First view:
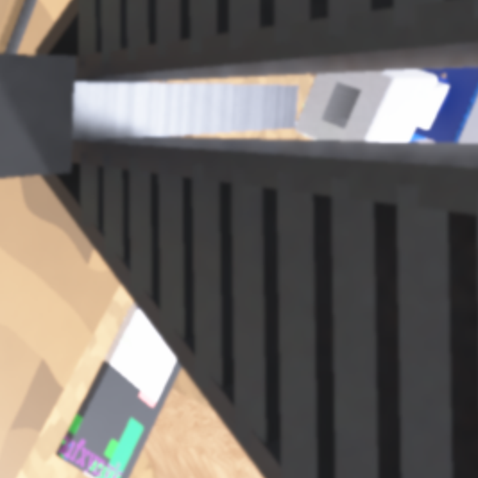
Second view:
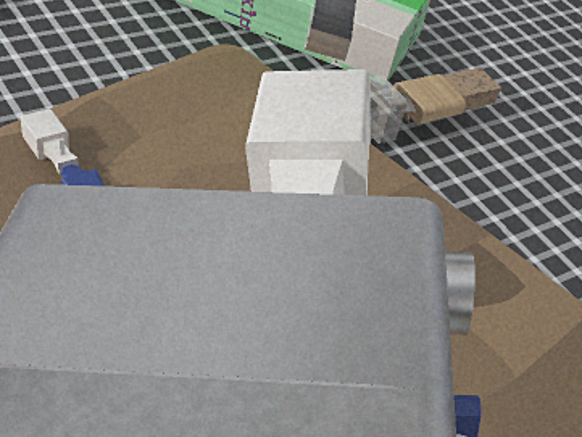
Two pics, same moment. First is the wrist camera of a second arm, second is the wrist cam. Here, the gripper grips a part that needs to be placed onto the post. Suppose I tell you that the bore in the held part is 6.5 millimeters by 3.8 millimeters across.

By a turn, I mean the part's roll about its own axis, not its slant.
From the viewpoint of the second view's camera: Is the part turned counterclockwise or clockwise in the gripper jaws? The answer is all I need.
counterclockwise

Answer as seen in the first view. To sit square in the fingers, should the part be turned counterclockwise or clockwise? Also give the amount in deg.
3° counterclockwise
